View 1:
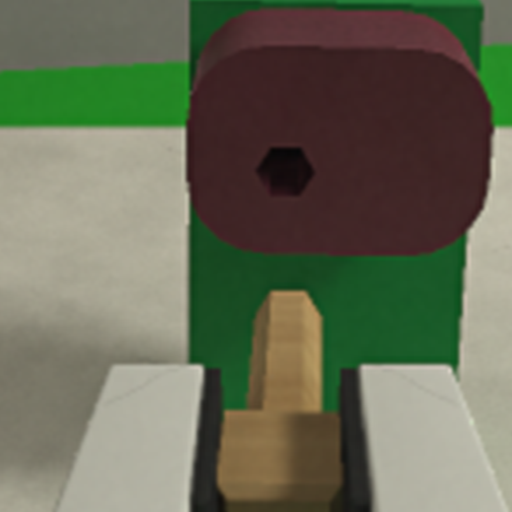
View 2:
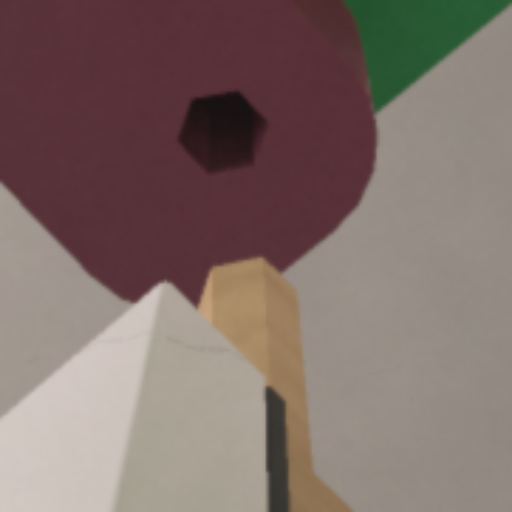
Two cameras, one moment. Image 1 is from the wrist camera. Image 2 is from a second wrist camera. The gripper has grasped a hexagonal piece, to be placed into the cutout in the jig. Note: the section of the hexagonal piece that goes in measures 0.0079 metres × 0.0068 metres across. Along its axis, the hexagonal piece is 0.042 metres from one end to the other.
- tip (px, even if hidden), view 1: (288, 314)
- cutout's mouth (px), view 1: (285, 171)
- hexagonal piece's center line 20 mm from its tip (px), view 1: (284, 406)
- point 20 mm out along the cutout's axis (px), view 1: (285, 227)
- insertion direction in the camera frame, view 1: [0.00, -0.27, 0.96]
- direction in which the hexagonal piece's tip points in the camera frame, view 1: [0.03, -0.26, 0.96]
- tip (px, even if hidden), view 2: (246, 299)
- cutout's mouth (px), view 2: (223, 132)
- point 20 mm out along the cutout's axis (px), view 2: (220, 222)
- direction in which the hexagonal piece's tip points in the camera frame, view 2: [-0.02, -0.29, 0.96]
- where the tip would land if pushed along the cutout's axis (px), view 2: (245, 110)
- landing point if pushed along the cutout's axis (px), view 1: (286, 191)

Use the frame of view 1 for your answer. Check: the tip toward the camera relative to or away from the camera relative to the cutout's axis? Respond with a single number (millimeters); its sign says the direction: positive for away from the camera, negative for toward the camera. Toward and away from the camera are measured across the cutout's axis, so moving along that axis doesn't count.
3

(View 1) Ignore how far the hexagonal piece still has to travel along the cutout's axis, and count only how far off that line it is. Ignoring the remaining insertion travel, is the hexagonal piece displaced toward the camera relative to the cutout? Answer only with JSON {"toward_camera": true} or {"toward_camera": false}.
{"toward_camera": false}

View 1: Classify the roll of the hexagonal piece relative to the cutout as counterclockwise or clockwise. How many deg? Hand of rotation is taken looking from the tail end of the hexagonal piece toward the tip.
1 degree counterclockwise

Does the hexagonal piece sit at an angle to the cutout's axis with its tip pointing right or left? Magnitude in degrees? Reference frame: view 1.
1 degree right

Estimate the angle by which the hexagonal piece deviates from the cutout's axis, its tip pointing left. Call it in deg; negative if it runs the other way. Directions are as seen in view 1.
-1

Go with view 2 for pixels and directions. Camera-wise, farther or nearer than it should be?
Nearer

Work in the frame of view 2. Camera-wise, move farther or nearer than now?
Farther
